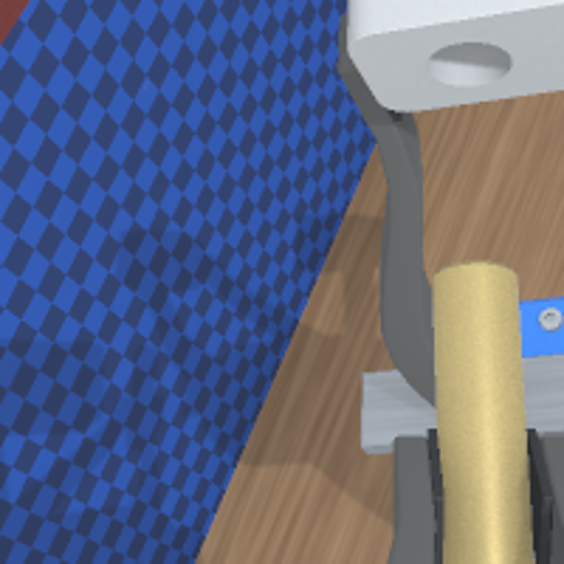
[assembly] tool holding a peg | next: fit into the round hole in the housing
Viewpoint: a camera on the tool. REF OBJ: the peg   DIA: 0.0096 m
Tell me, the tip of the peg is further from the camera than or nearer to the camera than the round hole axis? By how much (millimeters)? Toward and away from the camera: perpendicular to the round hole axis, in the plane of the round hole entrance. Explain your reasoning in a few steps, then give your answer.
Tip at (474, 273), round hole at (469, 65)
Gap along the axis ≈ 22.9 mm
Pushed straight in, it lands at (467, 95)
Its miss has a component of 30.6 px further from the camera
Scale that way ≈ 4.29 px/mm
Offset = 30.6 / 4.29 = 7.1 mm
Answer: 7.1 mm further
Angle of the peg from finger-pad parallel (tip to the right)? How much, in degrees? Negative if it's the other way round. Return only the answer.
-1
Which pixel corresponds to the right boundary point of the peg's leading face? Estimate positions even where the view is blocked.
(511, 272)
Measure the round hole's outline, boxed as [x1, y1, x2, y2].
[427, 42, 512, 86]
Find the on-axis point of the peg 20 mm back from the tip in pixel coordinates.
(482, 451)
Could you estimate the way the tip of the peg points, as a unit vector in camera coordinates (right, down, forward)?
[-0.02, -0.91, 0.41]
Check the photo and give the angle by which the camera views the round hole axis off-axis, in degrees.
59
